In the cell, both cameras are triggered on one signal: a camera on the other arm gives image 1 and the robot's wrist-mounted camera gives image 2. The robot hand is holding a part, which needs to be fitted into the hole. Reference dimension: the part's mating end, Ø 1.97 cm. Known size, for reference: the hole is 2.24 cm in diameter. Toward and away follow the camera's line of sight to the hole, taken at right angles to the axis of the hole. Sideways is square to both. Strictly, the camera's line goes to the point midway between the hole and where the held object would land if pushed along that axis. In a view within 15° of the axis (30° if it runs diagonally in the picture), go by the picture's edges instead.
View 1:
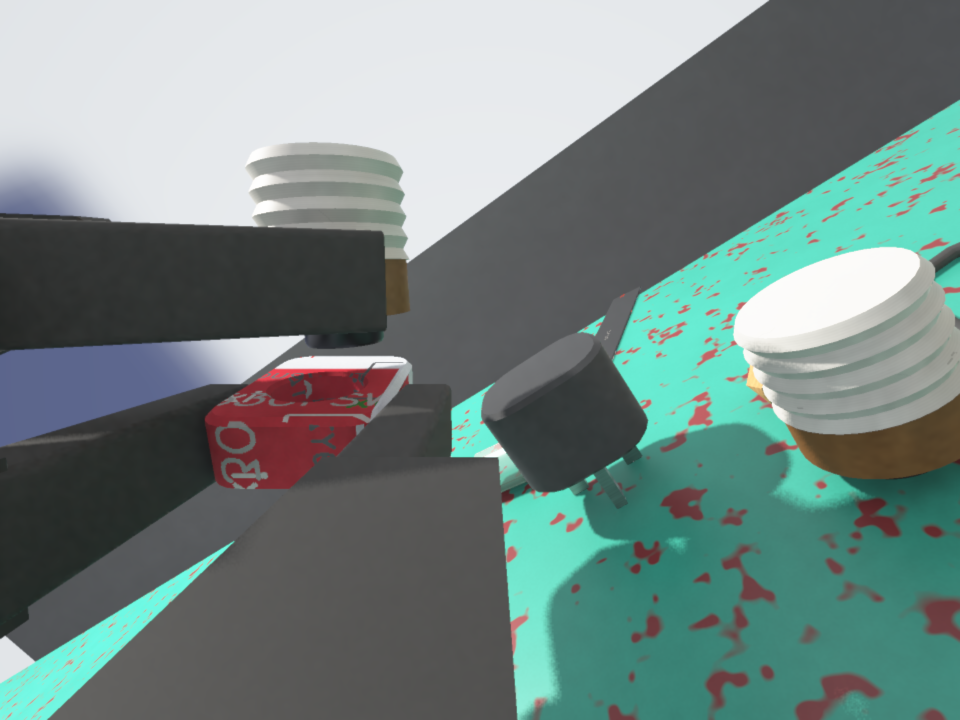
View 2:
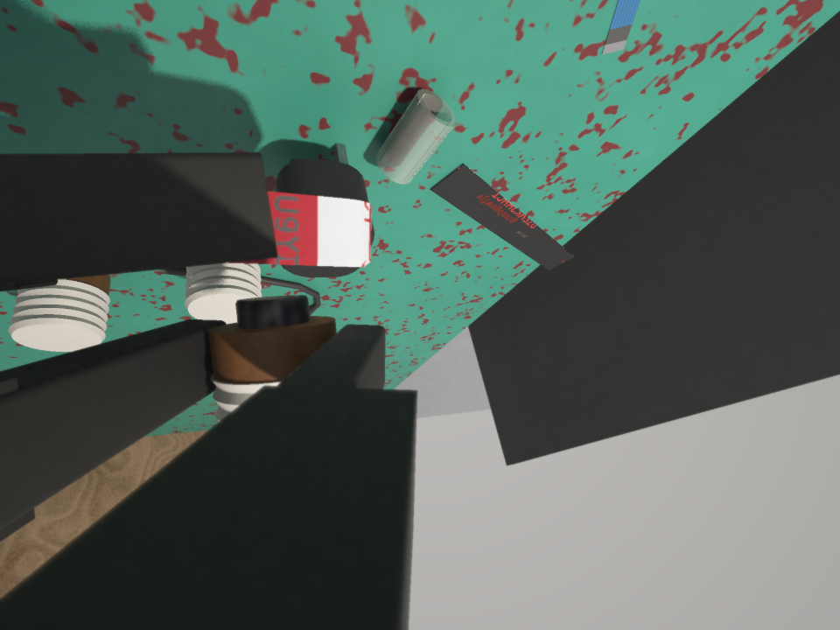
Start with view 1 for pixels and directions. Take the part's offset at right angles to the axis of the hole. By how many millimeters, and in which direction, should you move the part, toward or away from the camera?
3.8 mm toward the camera

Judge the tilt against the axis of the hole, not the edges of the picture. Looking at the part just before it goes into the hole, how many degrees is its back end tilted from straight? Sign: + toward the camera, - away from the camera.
-5°

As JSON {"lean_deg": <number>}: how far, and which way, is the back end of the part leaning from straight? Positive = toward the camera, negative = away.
{"lean_deg": -5}

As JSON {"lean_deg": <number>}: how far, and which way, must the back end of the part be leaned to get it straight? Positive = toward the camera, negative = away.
{"lean_deg": 5}

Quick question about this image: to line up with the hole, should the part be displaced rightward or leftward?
It should be displaced leftward.
